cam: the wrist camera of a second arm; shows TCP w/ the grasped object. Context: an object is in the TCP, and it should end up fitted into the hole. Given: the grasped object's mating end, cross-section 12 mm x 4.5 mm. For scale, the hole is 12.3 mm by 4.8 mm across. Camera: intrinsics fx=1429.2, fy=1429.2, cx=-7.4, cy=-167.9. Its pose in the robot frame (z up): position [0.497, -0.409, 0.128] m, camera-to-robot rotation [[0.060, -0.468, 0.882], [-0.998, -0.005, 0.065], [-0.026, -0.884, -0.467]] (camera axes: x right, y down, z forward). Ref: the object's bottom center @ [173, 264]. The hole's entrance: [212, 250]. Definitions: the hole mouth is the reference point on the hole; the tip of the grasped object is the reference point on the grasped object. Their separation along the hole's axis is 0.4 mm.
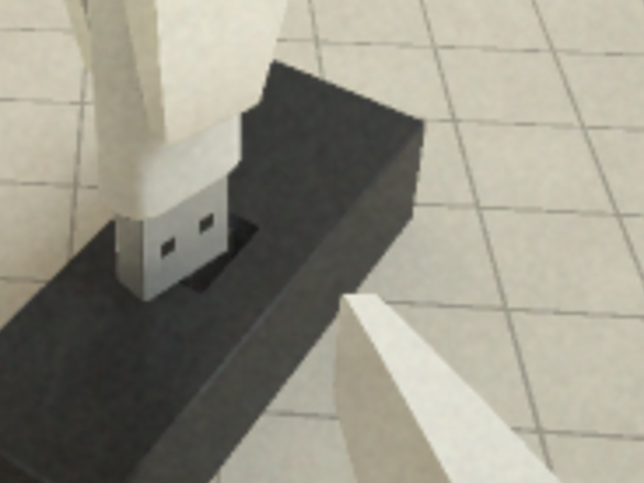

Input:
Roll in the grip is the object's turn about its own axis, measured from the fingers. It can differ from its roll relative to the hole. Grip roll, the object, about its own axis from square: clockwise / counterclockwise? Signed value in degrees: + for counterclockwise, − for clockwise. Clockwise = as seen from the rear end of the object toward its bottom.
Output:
6.8
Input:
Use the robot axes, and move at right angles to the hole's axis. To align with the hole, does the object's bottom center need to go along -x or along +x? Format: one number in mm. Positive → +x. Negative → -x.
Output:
2.7
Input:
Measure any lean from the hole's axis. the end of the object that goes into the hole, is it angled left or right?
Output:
right
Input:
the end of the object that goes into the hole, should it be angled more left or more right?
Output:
left
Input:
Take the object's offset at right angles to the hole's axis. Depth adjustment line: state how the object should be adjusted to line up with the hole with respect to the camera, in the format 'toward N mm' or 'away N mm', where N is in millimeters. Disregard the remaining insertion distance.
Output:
away 3.1 mm
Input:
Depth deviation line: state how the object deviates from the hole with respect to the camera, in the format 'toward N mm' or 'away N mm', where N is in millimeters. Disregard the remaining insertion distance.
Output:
toward 3.1 mm
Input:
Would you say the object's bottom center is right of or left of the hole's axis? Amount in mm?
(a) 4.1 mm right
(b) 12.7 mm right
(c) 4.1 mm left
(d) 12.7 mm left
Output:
c
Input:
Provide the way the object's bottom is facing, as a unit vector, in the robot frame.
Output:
[-0.01, -0.06, -1.00]
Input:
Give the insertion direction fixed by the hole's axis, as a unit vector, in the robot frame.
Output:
[0.00, 0.00, -1.00]
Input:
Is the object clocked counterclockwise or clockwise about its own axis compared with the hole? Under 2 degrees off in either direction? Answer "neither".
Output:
Clockwise
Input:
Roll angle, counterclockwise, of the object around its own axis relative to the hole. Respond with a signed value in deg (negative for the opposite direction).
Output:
-14.9
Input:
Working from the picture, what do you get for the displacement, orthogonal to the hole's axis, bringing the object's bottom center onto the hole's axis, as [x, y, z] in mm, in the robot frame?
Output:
[2.7, -4.3, 0.0]
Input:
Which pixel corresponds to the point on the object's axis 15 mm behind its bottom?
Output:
[170, 153]
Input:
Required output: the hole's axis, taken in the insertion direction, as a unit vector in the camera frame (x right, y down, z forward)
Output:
[0.03, 0.88, 0.47]
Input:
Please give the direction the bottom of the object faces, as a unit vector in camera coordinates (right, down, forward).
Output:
[0.08, 0.89, 0.45]
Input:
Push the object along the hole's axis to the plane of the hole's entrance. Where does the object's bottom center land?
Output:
[173, 267]
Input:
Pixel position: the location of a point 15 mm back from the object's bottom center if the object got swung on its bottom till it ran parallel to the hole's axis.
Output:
[178, 154]
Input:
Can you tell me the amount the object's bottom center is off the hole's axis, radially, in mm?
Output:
5.1 mm
